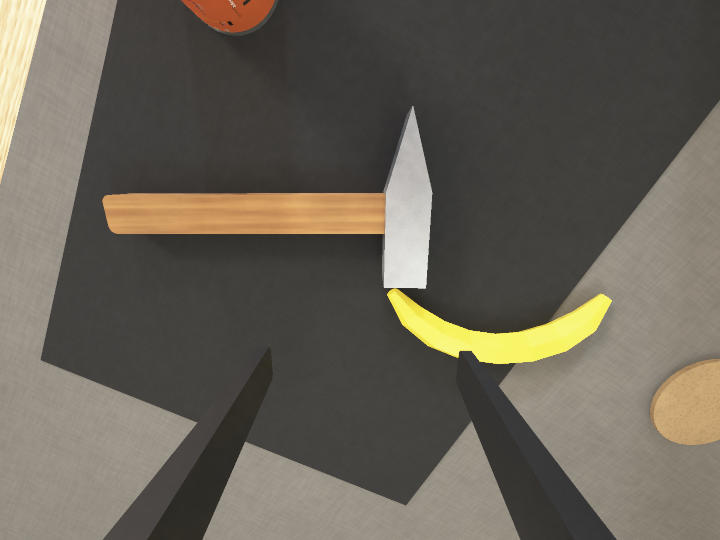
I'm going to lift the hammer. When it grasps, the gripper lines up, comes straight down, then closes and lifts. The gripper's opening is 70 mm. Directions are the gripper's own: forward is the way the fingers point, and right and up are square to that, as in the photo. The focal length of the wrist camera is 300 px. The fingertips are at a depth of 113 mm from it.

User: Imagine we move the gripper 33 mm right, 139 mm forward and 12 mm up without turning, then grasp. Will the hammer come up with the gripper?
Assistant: Yes.

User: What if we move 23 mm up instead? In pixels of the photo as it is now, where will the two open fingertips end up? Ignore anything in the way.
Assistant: [266, 304] and [464, 307]

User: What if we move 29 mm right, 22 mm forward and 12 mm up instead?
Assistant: [351, 309] and [512, 311]

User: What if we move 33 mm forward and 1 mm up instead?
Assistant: [292, 318] and [437, 321]

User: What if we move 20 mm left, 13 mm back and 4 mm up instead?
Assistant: [200, 372] and [410, 376]

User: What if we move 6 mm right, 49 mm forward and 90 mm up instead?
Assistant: [301, 122] and [459, 122]

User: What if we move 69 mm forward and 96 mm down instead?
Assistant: [312, 423] and [414, 426]

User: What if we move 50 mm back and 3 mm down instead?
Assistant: [205, 504] and [522, 513]

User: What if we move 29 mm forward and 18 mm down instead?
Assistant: [292, 357] and [436, 360]
